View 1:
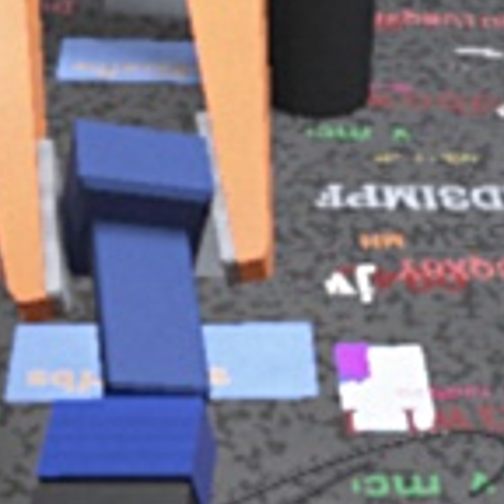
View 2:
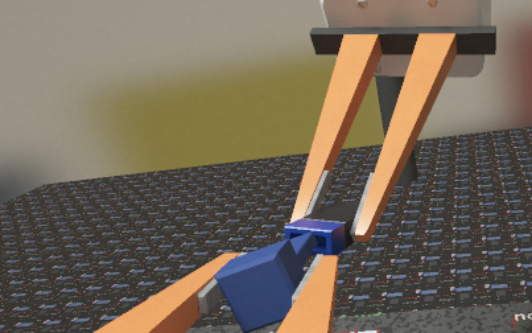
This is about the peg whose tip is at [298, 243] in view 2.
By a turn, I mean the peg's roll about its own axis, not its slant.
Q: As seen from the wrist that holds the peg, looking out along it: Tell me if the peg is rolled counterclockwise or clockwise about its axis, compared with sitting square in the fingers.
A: Counterclockwise
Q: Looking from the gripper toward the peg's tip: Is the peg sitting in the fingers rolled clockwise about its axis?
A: No
